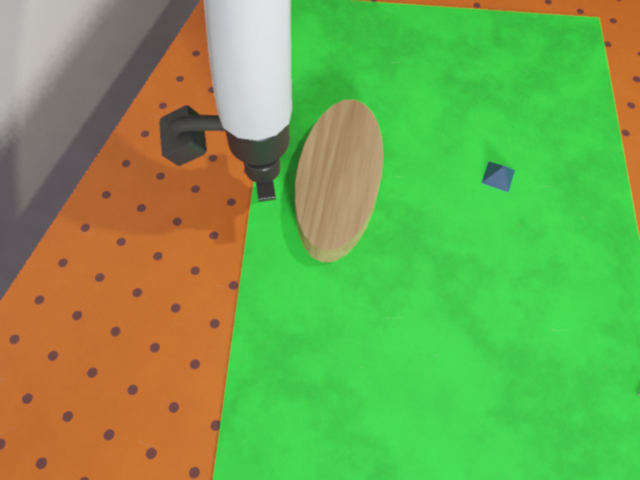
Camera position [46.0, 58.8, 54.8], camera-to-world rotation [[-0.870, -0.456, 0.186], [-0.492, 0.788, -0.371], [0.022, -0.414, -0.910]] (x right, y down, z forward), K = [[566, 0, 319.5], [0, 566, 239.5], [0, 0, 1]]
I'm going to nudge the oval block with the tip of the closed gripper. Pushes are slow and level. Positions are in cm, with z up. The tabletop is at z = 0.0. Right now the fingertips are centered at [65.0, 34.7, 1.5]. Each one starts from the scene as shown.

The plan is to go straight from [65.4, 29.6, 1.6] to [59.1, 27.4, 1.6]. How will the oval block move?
It slides, and turns clockwise by about 25° (seen from above).

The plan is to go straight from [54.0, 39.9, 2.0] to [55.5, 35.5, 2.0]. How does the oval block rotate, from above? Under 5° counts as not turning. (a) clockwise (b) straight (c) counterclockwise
b
